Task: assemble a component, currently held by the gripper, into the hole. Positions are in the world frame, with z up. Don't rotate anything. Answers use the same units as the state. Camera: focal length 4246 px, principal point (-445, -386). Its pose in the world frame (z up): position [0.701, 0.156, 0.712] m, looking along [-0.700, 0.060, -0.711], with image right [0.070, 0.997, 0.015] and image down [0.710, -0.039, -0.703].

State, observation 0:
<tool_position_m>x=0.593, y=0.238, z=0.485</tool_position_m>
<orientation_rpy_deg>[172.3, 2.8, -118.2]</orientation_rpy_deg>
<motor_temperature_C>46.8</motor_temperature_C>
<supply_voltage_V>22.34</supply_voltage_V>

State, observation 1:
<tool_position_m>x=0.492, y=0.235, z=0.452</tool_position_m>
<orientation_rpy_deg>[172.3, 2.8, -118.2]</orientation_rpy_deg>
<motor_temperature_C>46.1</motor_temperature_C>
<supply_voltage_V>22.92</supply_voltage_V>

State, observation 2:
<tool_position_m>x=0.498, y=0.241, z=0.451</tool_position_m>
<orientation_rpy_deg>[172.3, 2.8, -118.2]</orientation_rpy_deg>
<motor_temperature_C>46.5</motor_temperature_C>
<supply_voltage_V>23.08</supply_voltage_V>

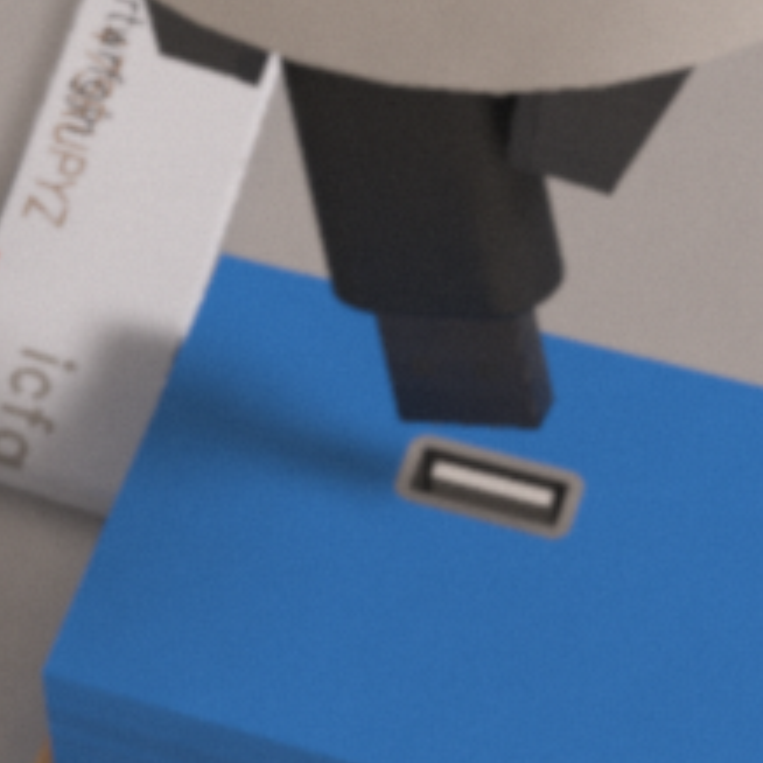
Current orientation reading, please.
[172.3, 2.8, -118.2]

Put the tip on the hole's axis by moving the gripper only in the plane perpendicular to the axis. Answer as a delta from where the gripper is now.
x=0.001, y=0.001, z=0.000
